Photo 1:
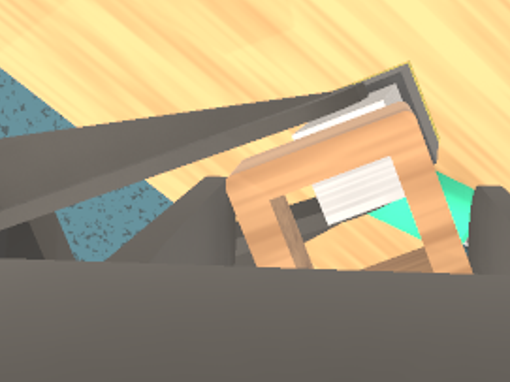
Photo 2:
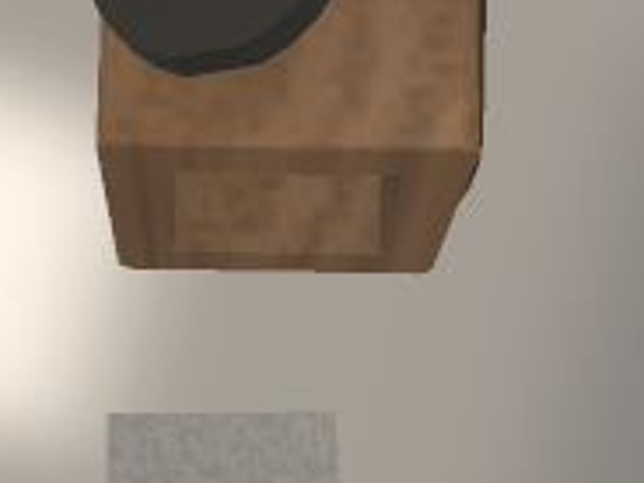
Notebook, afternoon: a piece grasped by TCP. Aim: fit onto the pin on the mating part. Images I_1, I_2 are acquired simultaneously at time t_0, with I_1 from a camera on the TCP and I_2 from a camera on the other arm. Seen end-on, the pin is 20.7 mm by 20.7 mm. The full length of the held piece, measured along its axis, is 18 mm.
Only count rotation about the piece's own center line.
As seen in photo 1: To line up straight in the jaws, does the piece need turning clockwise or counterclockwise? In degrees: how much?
clockwise, 22 degrees
